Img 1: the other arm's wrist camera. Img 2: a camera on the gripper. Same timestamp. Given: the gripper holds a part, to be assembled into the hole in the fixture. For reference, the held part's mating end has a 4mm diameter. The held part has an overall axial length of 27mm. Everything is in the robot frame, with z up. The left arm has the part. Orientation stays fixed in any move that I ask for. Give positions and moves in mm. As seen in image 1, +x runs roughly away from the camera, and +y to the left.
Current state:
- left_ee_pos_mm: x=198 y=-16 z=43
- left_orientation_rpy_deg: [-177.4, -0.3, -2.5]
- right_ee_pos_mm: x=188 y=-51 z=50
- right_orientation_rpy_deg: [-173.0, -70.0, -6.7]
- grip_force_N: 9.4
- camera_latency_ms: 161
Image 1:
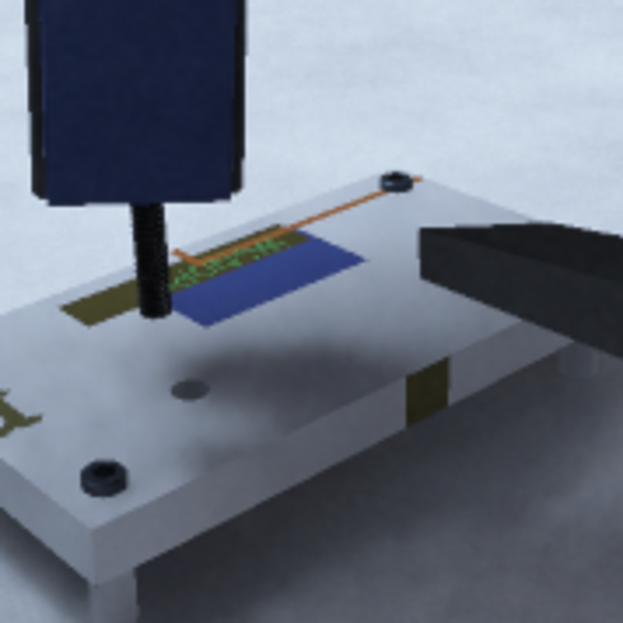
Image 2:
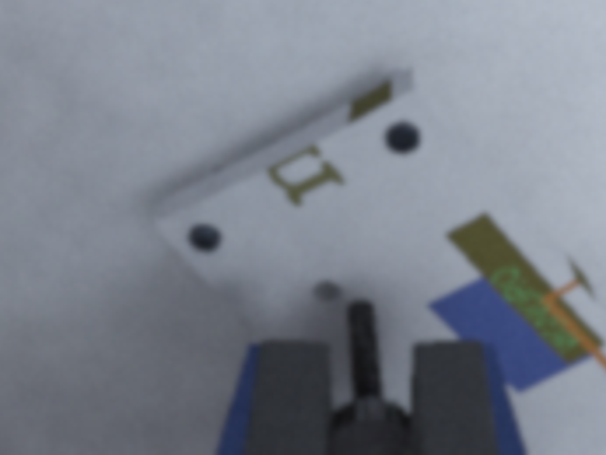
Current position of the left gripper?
x=198 y=-16 z=43
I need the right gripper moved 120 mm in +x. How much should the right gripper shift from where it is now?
x=120 y=0 z=0
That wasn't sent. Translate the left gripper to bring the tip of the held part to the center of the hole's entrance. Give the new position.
x=193 y=-19 z=36
